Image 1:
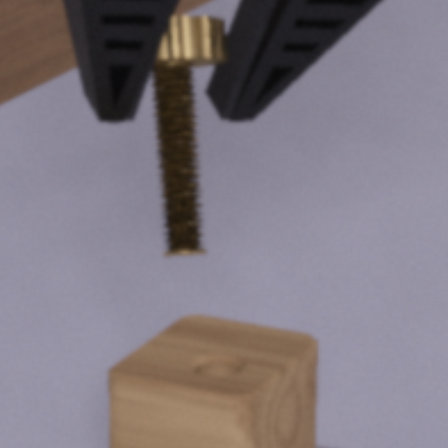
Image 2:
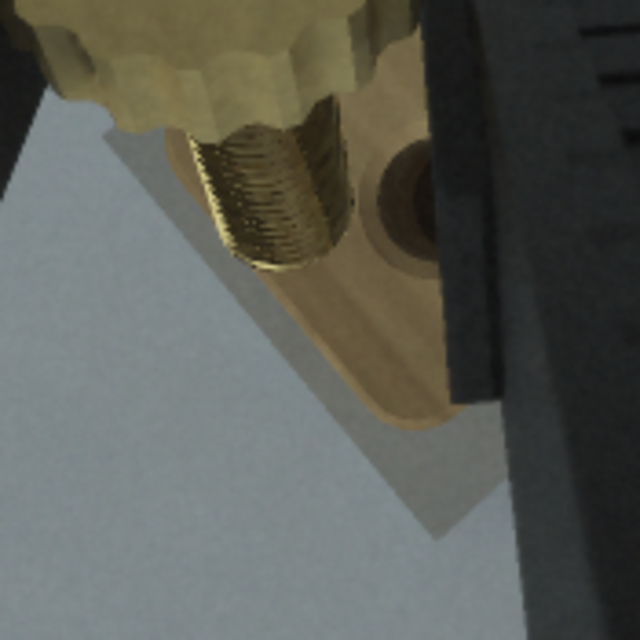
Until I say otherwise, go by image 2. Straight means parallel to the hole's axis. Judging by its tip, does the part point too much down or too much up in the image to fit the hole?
down
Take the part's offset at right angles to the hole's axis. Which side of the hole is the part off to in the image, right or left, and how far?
Left, 6.5 mm
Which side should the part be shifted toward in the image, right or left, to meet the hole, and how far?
Right, 6.5 mm
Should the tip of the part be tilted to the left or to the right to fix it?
The tip should be tilted to the right.
